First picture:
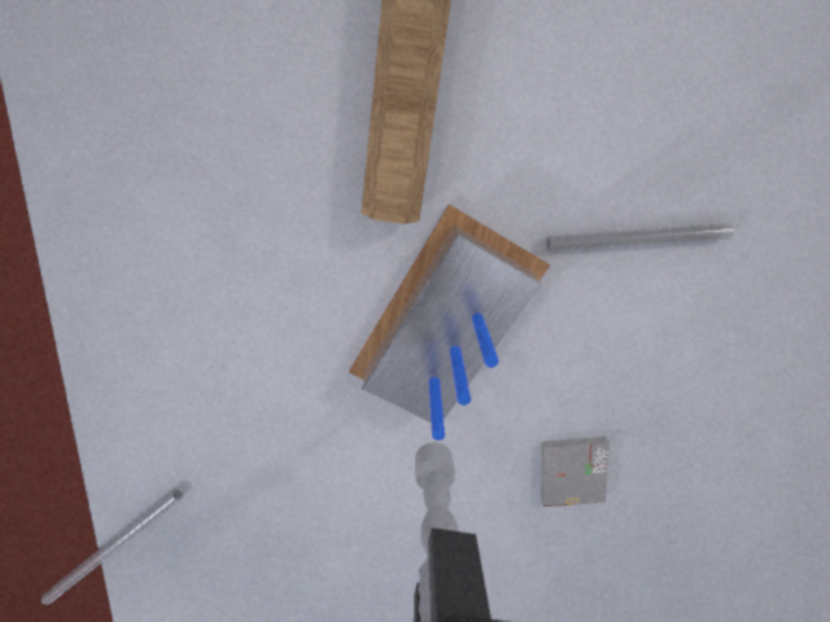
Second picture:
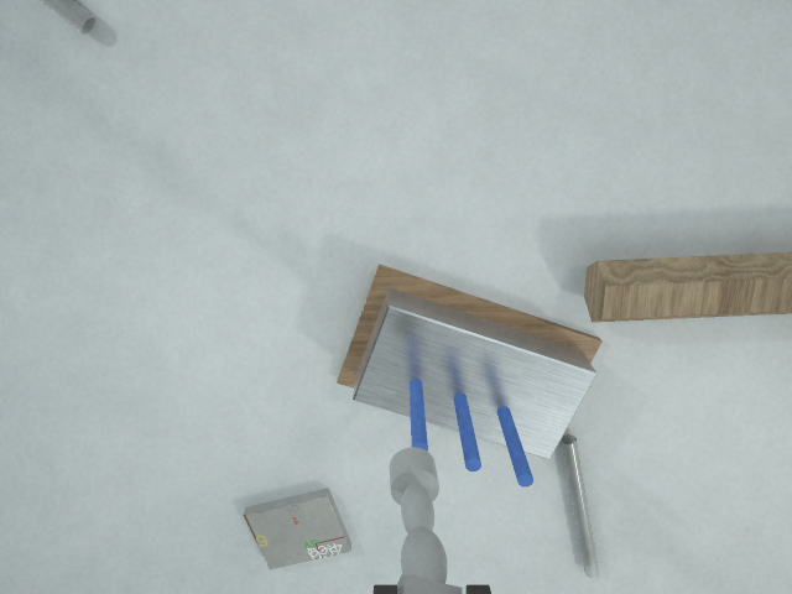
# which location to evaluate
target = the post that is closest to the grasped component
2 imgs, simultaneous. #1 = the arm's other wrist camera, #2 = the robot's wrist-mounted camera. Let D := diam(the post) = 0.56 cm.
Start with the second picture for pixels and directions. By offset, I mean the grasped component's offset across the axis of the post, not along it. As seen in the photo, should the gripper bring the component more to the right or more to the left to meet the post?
It should bring it more to the right.

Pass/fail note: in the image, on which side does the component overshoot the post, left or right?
Left

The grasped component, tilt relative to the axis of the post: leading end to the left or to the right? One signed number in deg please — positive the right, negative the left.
-3.0

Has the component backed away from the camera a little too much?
No

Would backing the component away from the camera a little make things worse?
No
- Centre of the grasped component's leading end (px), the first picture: (433, 457)
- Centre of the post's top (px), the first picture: (438, 435)
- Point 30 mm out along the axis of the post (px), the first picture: (442, 488)
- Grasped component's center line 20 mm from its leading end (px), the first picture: (436, 493)
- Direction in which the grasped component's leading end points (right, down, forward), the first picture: [-0.01, -0.32, 0.95]
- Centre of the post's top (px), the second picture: (419, 449)
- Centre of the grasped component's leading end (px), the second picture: (412, 465)
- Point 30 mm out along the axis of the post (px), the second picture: (424, 513)
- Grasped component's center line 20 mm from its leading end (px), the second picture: (417, 511)
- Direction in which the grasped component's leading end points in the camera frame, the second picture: [-0.05, -0.36, 0.93]
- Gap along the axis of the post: 10.9 mm
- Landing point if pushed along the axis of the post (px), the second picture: (411, 445)
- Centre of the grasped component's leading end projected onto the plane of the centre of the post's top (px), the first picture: (432, 440)
